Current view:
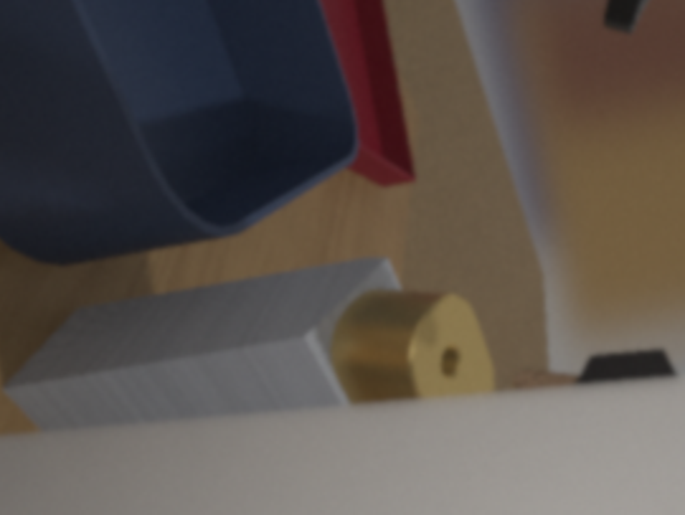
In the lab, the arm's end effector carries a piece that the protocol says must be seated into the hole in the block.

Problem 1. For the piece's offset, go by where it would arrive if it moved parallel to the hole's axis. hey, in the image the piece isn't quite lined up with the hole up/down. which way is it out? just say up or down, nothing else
down
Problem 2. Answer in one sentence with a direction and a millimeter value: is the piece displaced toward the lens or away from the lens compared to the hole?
It is displaced 2.3 mm toward the lens.
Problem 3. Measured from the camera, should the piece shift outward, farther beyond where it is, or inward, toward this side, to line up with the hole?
Outward
